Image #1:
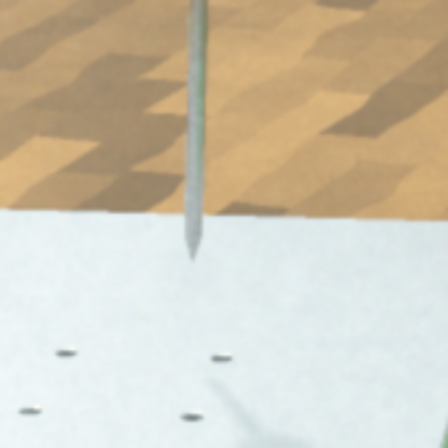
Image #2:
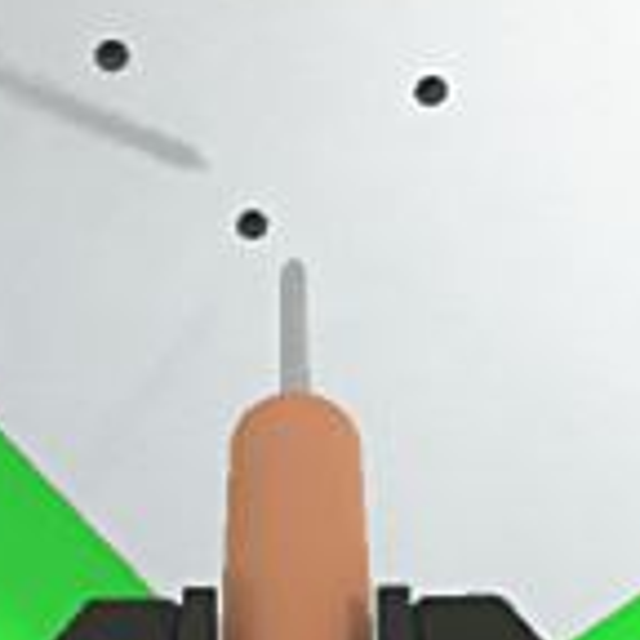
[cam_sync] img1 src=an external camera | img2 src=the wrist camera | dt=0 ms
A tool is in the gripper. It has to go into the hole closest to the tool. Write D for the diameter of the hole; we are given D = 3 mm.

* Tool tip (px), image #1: (192, 261)
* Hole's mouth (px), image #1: (221, 358)
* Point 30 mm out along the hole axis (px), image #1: (214, 142)
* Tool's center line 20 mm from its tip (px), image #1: (196, 120)
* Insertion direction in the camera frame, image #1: [0.02, 0.92, 0.40]
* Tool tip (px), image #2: (294, 257)
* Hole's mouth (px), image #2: (252, 225)
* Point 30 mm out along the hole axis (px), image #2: (286, 359)
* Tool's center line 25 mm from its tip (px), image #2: (294, 372)
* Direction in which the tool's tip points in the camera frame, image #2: [-0.03, -0.49, 0.87]
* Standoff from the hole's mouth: 14 mm
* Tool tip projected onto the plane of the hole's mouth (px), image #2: (278, 201)
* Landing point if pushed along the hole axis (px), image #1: (196, 358)
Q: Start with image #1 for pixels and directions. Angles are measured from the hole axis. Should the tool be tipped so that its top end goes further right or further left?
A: left
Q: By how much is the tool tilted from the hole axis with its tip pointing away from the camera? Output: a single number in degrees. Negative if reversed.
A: 5
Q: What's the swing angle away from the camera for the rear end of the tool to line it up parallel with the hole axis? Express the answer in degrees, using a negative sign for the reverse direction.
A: 5
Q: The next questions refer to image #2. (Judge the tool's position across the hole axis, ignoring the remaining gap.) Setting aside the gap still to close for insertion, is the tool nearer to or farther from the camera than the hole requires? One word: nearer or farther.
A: nearer
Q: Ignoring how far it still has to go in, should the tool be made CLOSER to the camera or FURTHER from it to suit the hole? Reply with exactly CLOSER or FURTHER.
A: FURTHER
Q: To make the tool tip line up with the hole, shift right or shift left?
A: Left
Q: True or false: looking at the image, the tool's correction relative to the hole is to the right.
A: False
